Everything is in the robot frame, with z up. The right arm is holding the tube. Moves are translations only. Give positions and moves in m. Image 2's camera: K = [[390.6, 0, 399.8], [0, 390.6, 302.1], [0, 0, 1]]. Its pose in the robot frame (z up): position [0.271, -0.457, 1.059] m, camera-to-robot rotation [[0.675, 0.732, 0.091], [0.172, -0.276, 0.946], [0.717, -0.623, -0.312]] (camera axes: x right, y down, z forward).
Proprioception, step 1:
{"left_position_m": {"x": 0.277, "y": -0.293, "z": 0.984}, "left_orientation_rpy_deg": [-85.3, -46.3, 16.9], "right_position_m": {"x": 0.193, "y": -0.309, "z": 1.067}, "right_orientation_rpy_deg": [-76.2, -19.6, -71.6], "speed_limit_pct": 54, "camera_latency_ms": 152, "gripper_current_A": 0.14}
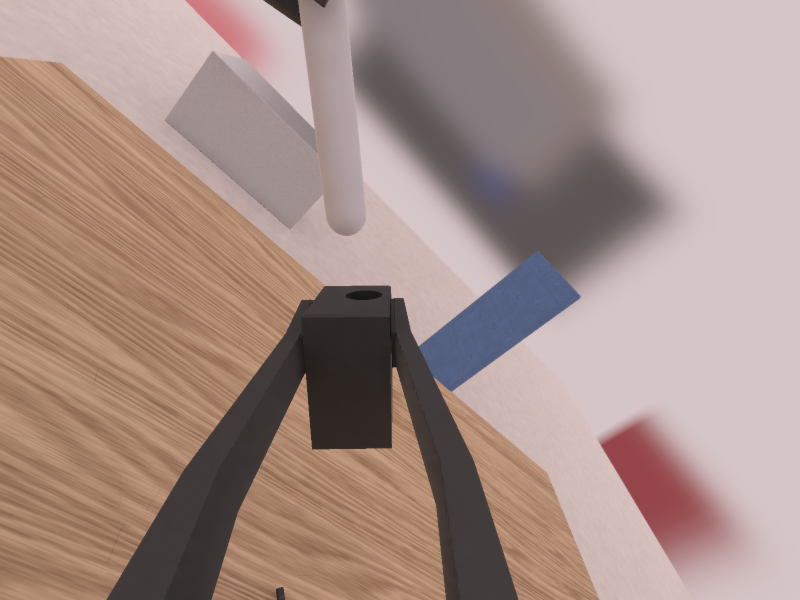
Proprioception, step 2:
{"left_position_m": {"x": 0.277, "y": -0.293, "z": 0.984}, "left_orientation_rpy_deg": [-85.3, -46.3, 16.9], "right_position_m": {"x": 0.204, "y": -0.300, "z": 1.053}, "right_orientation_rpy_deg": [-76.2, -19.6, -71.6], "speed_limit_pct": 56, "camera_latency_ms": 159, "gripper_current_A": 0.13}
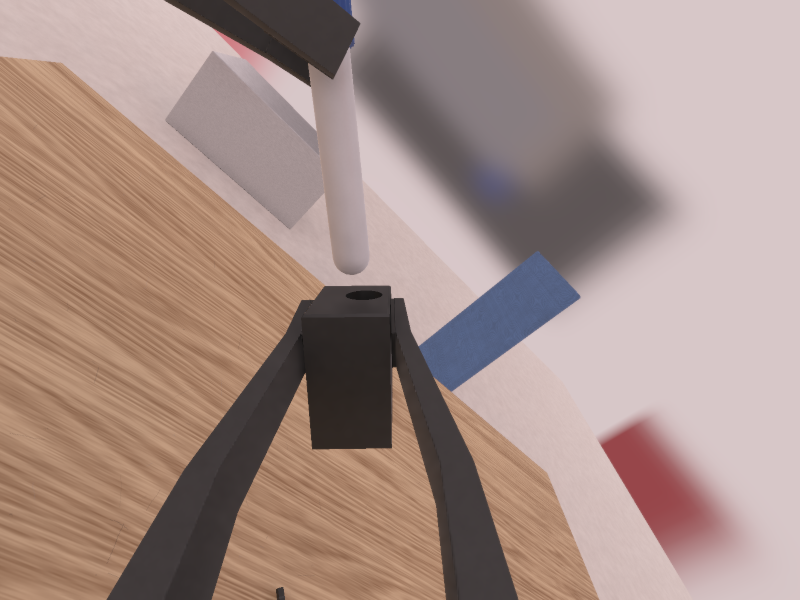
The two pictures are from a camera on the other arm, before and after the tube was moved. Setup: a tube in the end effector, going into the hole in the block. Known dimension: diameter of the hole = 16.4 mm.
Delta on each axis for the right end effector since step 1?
{"x": 0.011, "y": 0.009, "z": -0.014}
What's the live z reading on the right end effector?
1.053 m
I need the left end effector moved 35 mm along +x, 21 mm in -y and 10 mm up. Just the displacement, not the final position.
{"x": 0.035, "y": -0.021, "z": 0.010}
